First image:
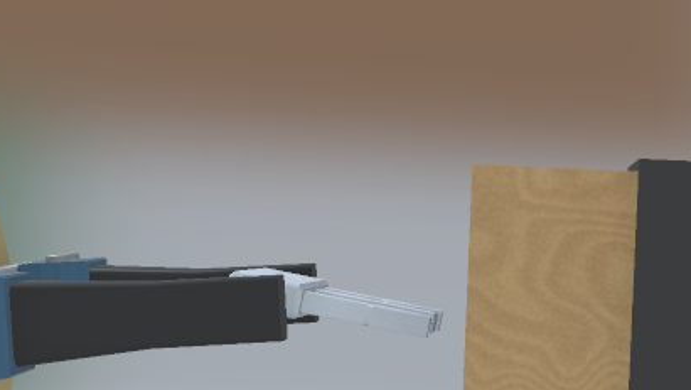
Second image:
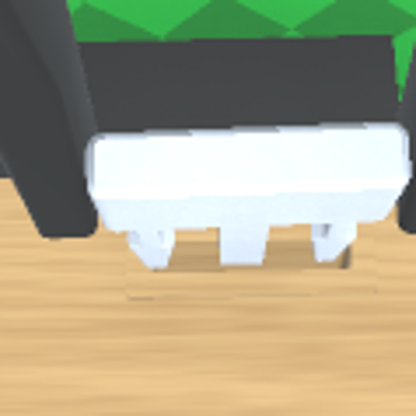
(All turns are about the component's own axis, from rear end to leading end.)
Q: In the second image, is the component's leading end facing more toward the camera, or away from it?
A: away
